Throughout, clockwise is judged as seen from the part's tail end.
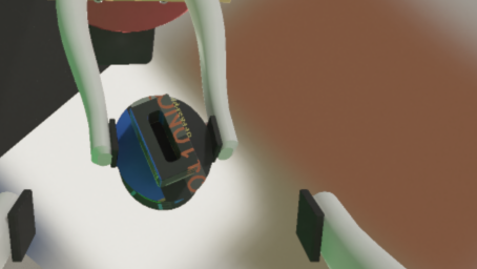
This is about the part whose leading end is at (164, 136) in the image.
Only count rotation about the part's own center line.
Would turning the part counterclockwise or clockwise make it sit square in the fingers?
counterclockwise
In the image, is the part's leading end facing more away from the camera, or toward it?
toward
